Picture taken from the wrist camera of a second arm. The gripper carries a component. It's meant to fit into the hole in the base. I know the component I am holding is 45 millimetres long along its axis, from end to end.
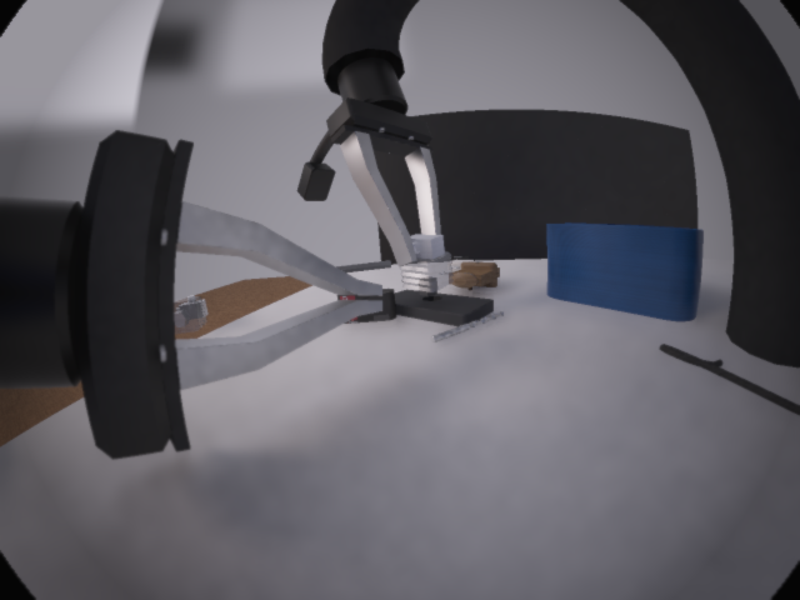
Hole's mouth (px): (432, 298)
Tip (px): (429, 292)
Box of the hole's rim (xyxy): [421, 295, 442, 301]
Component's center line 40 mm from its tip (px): (423, 243)
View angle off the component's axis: 69 degrees
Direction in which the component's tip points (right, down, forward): [0.13, 0.93, 0.35]
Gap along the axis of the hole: 6.9 mm
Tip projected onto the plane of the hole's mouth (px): (429, 301)

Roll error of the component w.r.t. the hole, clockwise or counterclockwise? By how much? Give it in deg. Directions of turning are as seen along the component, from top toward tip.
Unclear from this view: somewhere between 21 degrees clockwise and 8 degrees counterclockwise. I'd look again from closer, or from another side.

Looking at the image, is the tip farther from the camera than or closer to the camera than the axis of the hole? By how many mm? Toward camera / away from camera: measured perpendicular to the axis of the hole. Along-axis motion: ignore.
Unclear from this view: somewhere between 17.0 mm closer and 1.0 mm farther. I'd look again from closer, or from another side.

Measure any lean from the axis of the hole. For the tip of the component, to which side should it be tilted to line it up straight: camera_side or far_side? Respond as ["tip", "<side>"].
["tip", "camera_side"]

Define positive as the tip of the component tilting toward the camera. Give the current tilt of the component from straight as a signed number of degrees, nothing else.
-8

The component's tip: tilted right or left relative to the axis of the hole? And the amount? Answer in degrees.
Right, 3 degrees

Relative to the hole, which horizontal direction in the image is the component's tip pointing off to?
Right
